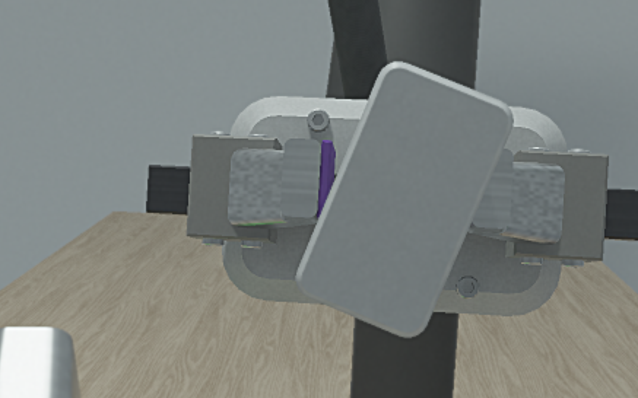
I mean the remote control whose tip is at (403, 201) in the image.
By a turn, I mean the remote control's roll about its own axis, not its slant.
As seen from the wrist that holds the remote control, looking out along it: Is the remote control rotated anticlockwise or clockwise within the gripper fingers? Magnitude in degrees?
Anticlockwise, 19 degrees
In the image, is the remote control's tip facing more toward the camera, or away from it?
Toward
